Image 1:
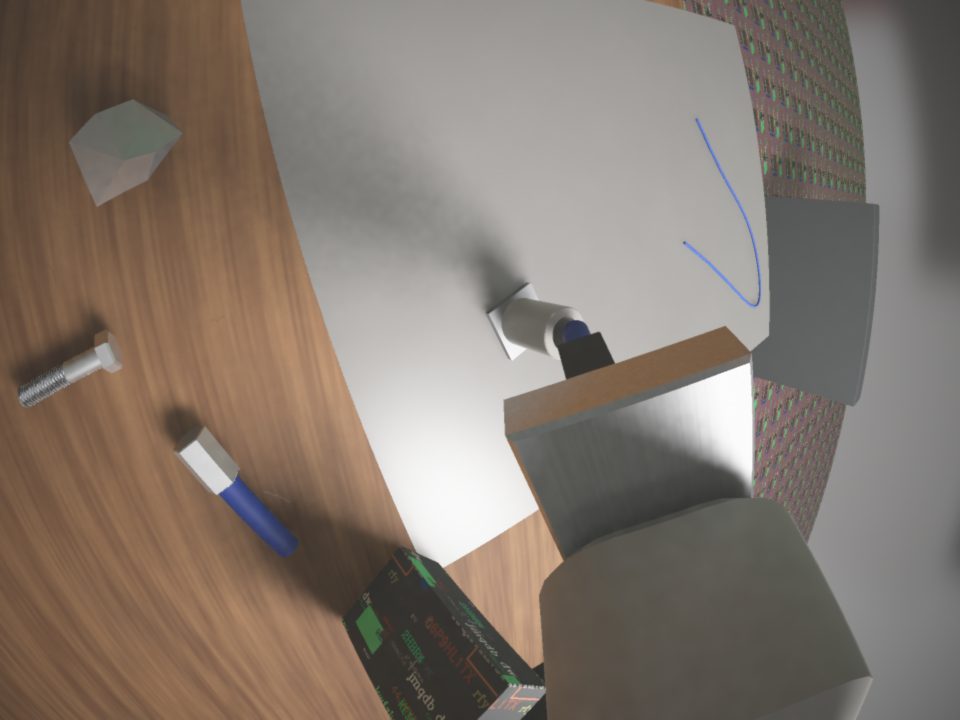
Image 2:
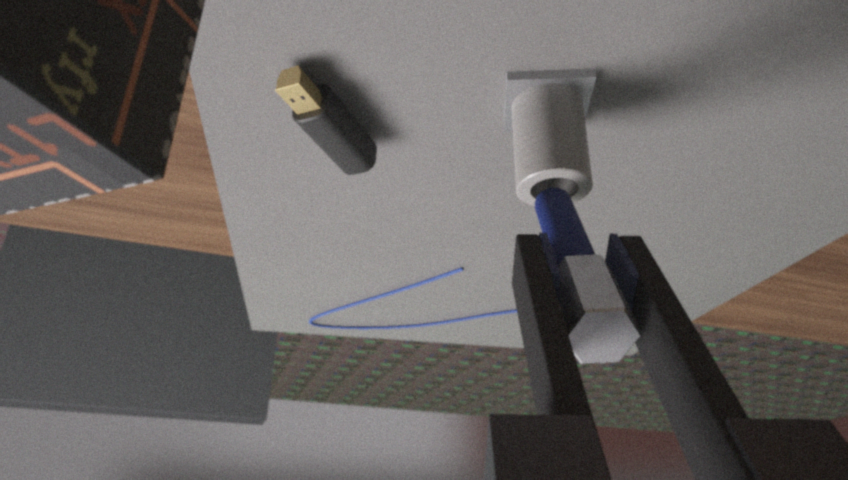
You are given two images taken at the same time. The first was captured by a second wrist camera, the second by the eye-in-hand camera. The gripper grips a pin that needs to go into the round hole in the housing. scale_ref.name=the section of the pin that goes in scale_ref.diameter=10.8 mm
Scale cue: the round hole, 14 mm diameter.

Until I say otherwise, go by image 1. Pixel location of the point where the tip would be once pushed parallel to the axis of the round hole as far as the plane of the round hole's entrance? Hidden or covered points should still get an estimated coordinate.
x=570, y=330
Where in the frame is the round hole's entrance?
x=565, y=333
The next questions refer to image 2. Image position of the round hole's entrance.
x=554, y=190
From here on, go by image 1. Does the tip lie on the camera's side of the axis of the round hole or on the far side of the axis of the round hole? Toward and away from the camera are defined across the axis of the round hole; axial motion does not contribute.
far side
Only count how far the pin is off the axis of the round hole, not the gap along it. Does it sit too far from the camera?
Yes.
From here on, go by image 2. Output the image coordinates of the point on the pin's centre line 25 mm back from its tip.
x=568, y=246
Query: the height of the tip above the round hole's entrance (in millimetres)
3.2
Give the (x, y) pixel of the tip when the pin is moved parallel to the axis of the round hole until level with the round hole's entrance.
x=552, y=194
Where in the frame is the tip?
x=552, y=204
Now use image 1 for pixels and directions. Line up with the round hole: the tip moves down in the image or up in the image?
down
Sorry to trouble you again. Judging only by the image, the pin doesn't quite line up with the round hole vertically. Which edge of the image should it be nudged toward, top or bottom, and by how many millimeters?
Bottom, 1.6 mm
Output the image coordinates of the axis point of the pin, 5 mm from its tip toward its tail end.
x=577, y=337
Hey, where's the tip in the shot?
x=575, y=332
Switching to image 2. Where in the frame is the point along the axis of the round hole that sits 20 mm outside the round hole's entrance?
x=559, y=252
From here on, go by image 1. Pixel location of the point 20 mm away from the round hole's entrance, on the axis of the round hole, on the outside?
x=601, y=343
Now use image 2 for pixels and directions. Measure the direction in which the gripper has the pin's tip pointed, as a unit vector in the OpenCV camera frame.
[0.02, -0.49, 0.87]
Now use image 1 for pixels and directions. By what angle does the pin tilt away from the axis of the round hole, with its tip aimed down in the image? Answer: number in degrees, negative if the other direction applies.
-23
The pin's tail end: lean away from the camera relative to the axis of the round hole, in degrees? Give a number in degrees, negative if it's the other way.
-27
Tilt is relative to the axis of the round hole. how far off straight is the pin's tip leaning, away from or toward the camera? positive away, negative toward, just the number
+27°
